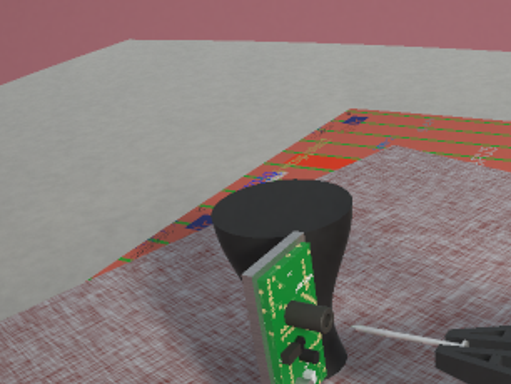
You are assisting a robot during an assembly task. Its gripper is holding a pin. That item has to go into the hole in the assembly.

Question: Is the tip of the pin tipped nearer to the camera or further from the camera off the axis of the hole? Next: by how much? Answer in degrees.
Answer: 0 degrees
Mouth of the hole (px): (328, 320)
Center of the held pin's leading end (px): (351, 326)

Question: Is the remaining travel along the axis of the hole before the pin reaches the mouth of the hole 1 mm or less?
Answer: No
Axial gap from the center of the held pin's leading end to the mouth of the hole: 9.7 mm
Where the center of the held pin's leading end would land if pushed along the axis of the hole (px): (328, 321)
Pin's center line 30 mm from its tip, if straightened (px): (426, 340)
